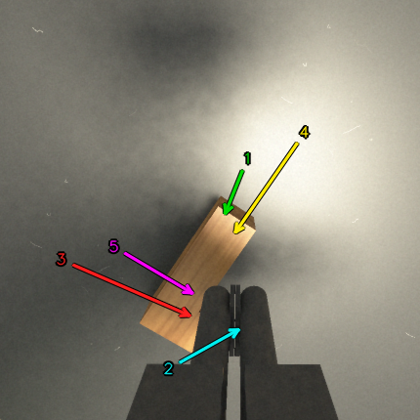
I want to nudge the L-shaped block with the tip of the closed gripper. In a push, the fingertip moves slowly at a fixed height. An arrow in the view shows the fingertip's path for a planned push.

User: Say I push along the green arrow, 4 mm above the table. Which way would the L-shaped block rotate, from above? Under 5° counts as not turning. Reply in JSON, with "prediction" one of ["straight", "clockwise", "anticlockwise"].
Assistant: {"prediction": "straight"}
